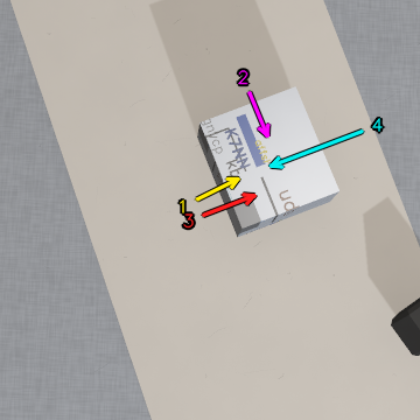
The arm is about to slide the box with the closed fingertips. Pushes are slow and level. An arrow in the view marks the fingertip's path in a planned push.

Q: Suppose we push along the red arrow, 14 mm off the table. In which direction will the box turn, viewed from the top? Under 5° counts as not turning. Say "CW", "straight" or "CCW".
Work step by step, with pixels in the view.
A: The push goes from (203, 215) to (254, 195).
In the view, it goes mostly right.
The center of mass is at (266, 163).
The push's line passes below the center of mass.
Pushing right, below the center of mass, turns it counterclockwise.
Answer: CCW
